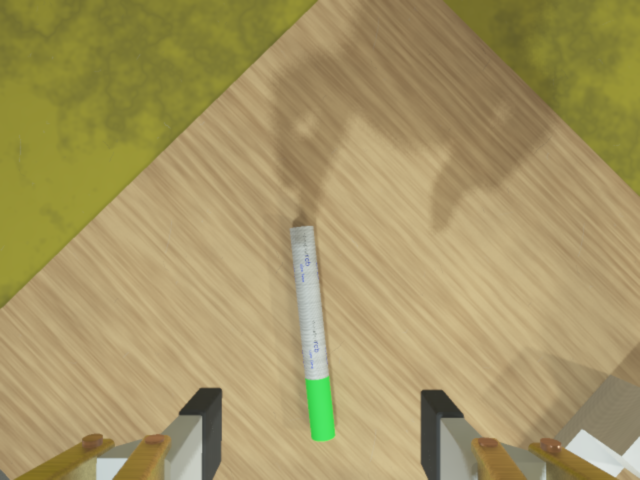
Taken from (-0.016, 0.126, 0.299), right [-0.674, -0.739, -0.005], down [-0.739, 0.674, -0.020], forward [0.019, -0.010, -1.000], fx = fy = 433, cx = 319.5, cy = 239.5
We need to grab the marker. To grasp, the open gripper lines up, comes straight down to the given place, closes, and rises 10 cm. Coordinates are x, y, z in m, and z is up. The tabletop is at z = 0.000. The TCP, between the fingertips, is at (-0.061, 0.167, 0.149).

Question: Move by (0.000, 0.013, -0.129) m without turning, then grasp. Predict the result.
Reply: The fingers miss it, and close on air.

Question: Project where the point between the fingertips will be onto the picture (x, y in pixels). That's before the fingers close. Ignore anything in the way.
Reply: (306, 357)

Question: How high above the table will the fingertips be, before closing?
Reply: 0.021 m
